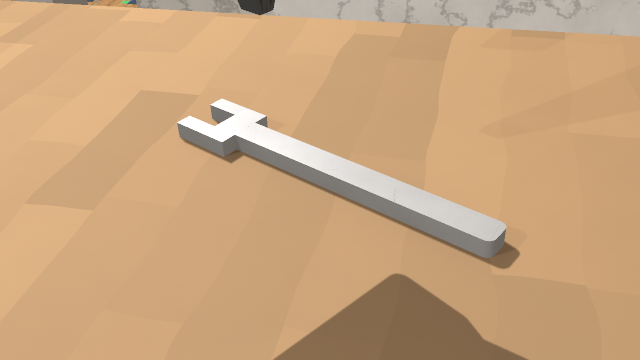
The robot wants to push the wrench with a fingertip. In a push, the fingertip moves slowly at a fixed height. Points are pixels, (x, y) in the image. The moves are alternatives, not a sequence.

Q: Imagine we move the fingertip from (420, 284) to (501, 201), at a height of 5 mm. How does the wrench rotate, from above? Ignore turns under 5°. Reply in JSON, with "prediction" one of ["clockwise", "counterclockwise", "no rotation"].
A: {"prediction": "counterclockwise"}

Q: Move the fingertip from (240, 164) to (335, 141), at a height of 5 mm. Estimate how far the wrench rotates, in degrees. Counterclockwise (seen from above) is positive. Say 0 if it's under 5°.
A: -19

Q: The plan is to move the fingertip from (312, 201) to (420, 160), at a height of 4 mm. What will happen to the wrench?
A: It slides, and turns counterclockwise by about 25° (seen from above).

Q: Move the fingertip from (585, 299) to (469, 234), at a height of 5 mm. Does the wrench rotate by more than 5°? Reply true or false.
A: false

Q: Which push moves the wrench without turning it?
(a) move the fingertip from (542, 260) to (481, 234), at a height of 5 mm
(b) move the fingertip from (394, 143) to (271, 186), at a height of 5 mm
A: (a)

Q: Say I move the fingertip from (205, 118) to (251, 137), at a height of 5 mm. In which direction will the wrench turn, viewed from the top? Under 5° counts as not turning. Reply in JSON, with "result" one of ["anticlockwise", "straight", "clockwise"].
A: {"result": "straight"}

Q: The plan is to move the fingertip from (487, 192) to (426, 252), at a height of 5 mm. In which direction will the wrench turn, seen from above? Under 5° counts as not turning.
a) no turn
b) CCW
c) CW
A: c

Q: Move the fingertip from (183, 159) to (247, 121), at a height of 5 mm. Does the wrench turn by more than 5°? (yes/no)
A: yes

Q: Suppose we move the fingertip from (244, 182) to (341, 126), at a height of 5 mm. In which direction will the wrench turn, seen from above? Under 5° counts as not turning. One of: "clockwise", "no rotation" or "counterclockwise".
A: clockwise

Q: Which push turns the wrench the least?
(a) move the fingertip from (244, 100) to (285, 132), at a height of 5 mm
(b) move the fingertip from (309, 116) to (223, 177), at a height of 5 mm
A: (a)
